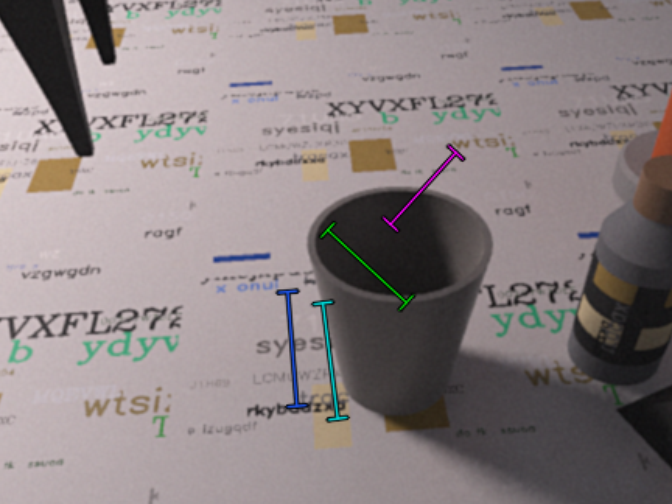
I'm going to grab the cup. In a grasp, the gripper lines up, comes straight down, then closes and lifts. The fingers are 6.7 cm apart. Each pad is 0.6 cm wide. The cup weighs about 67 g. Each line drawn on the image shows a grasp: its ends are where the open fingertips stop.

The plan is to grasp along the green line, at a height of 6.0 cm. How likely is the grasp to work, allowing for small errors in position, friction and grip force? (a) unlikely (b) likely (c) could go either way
b
